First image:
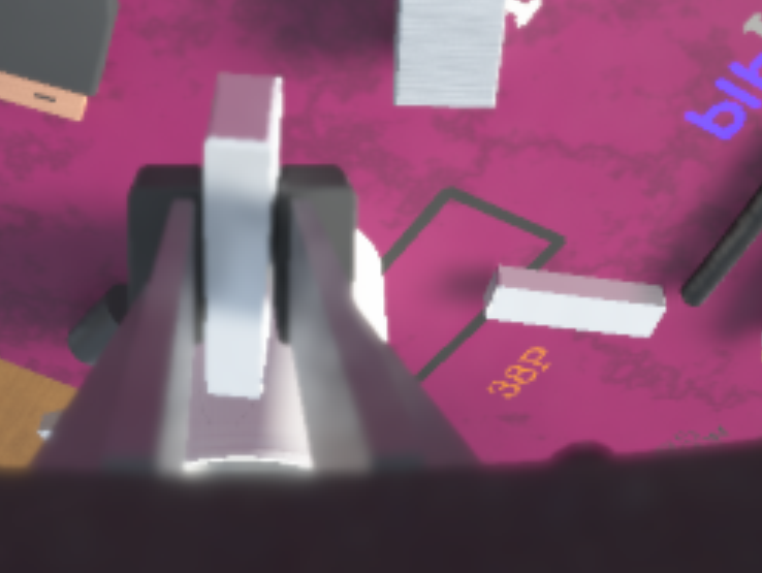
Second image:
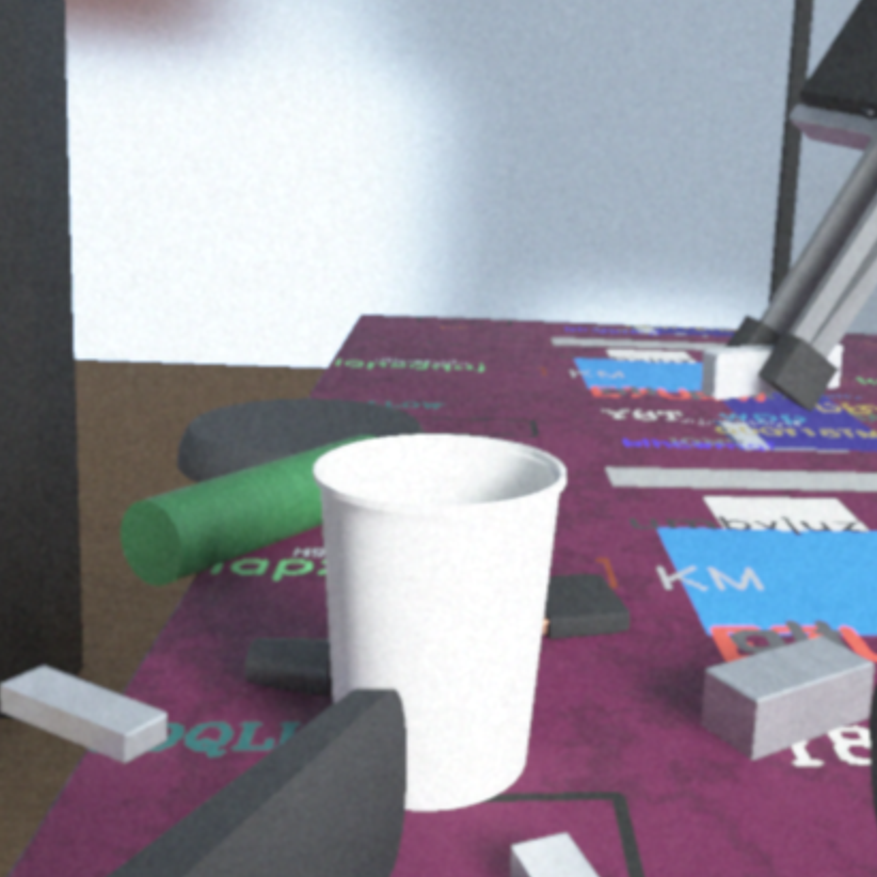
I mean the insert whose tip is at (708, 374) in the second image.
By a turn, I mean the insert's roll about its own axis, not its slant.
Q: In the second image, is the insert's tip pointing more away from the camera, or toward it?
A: toward
